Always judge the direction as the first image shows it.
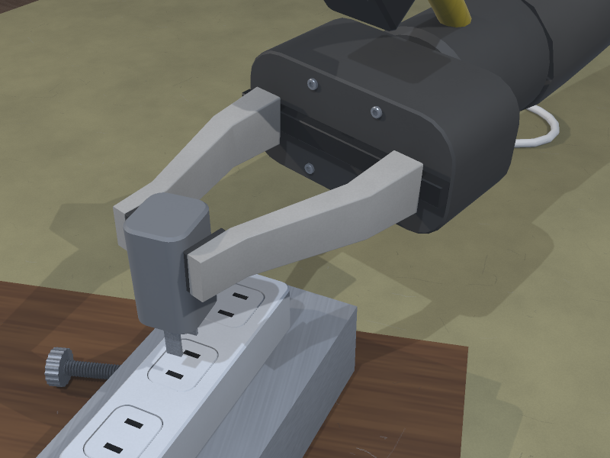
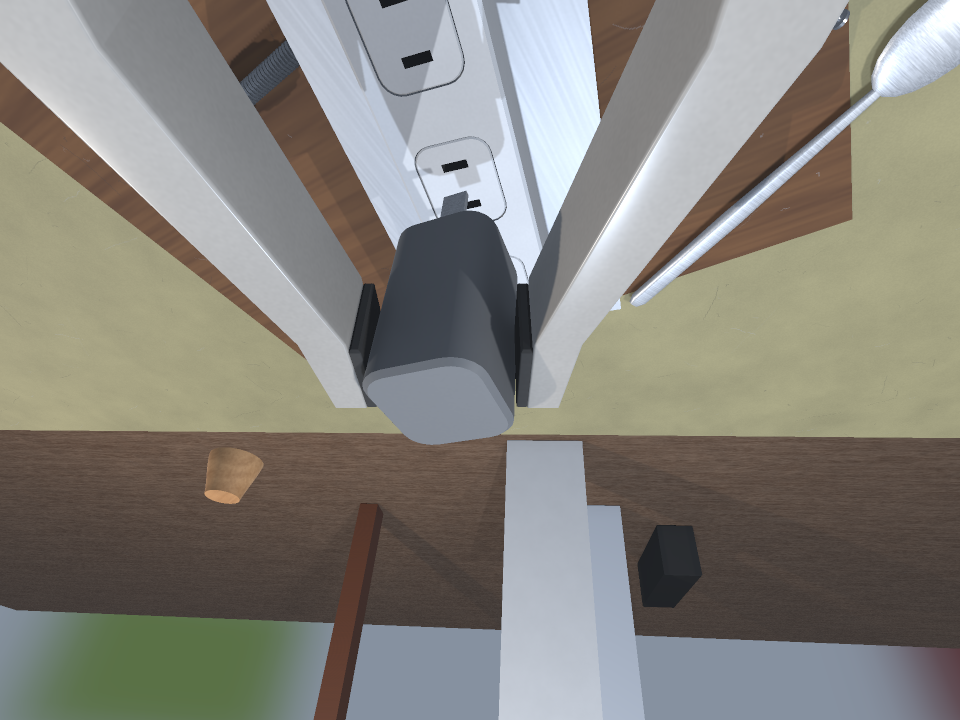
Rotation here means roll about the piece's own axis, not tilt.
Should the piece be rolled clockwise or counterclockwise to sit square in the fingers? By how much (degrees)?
clockwise, 20 degrees
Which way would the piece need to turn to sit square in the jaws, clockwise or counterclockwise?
clockwise
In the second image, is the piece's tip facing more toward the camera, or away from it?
away
